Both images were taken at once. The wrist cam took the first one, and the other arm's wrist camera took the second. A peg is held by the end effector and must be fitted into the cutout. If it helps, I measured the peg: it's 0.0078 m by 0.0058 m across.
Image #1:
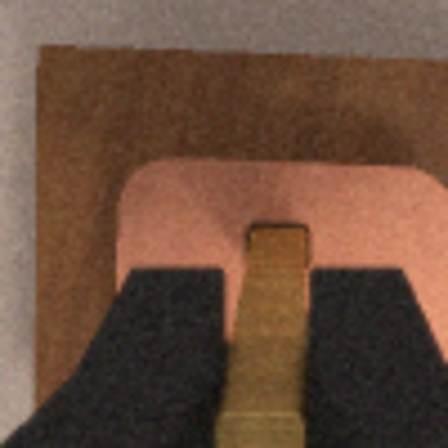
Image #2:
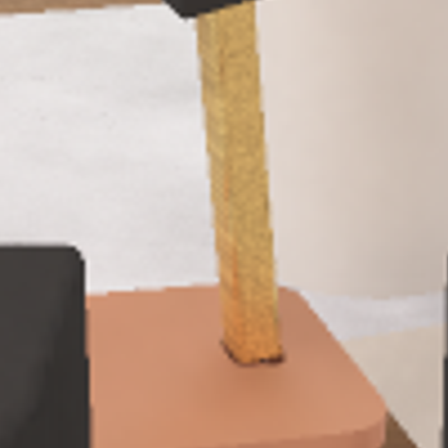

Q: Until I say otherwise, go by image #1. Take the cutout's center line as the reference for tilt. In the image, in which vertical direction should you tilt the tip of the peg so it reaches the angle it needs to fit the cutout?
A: Down
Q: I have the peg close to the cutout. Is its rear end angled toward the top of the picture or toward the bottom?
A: Bottom
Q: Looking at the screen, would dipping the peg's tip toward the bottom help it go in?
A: Yes
